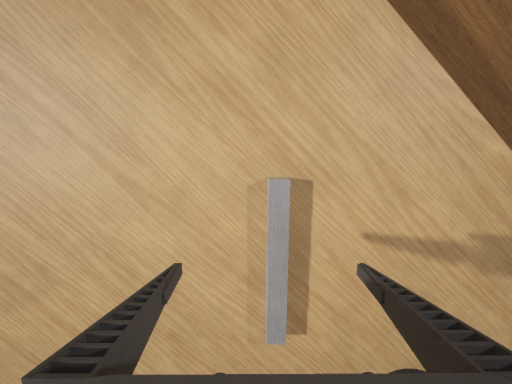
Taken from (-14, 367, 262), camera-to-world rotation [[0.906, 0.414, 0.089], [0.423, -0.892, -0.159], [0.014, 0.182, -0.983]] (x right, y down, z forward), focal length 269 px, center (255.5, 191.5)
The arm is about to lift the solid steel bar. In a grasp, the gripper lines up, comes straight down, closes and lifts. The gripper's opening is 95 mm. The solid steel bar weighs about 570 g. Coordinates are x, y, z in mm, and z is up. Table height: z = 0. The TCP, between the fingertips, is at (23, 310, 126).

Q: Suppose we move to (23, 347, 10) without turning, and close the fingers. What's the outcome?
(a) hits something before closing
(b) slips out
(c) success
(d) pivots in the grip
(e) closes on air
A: d

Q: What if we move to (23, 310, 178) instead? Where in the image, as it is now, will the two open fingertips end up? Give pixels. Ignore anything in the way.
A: (145, 336) and (412, 335)

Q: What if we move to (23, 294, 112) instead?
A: (178, 279) and (335, 279)
